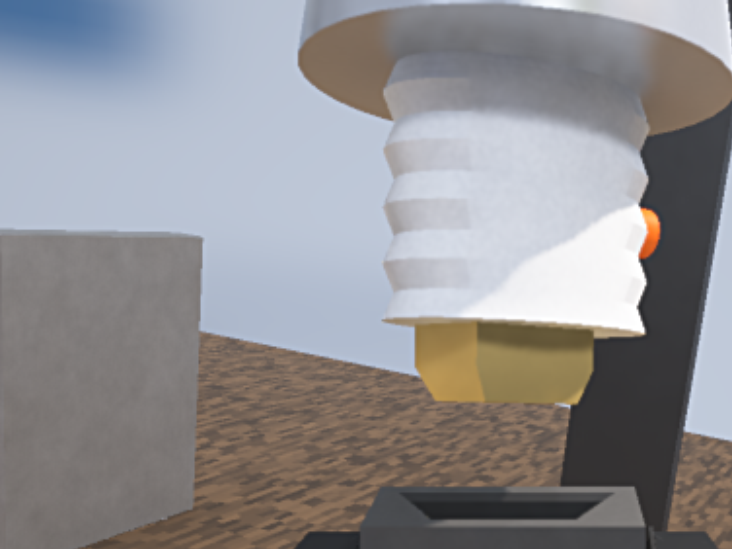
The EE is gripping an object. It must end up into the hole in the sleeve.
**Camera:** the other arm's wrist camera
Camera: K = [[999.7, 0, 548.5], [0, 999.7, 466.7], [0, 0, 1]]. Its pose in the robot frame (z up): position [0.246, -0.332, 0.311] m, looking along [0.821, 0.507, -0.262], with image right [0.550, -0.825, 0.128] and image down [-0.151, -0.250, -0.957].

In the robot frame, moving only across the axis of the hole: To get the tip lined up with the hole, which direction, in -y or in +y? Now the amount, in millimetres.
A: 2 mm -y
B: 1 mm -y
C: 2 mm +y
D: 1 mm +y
C
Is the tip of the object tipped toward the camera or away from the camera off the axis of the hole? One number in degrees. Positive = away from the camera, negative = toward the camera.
-13
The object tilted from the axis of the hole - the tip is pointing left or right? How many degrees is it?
Left, 1°
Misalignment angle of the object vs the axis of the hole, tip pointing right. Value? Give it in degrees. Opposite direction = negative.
-1
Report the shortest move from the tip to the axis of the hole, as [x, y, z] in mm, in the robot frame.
[-0.1, 1.9, -0.2]
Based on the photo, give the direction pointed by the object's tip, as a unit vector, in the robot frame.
[-0.12, -0.21, -0.97]
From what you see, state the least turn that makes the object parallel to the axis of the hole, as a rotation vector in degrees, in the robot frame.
[7, -11, 2]
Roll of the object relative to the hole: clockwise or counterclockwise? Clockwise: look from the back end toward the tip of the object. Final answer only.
Counterclockwise
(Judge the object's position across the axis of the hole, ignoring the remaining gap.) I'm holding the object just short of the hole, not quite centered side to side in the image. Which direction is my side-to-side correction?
Leftward.
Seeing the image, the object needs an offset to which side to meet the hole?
The left
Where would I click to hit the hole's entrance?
(505, 505)
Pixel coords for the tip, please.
(519, 402)
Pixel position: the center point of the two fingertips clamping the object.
(529, 2)
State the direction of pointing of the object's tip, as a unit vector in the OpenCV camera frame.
[-0.02, 1.00, 0.05]
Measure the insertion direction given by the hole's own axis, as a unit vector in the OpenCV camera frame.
[0.00, 0.96, 0.28]
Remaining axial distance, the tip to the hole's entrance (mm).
12 mm
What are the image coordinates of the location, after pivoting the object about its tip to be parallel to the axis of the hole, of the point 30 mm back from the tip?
(516, 102)
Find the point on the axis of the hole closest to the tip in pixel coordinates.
(503, 400)
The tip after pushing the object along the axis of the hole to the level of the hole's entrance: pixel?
(519, 508)
